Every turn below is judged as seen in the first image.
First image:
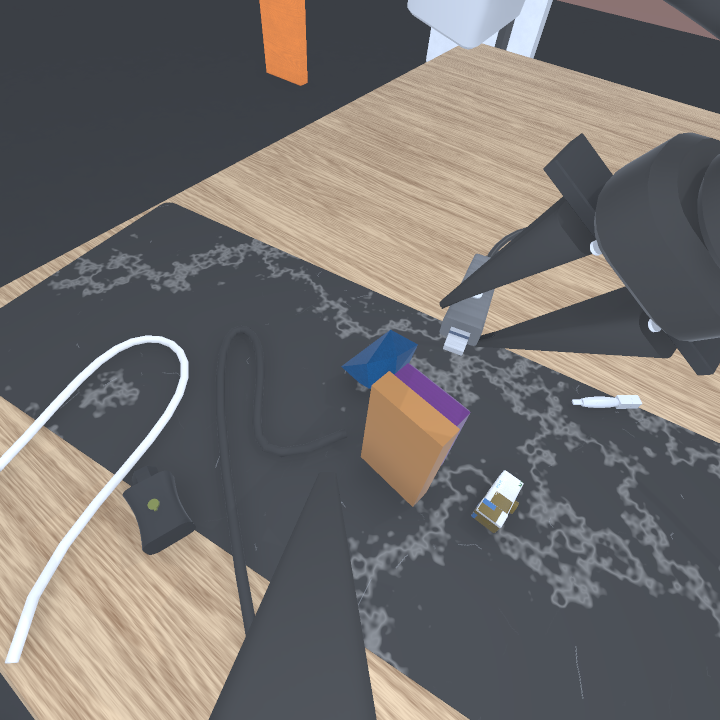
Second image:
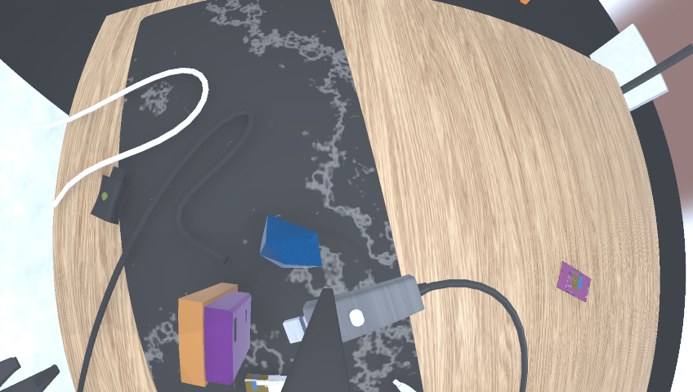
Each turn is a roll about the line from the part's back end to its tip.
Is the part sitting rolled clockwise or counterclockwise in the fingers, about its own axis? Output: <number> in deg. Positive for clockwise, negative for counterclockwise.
-30
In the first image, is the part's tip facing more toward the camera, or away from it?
toward
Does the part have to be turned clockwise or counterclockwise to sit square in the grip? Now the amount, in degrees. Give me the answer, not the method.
clockwise, 30°
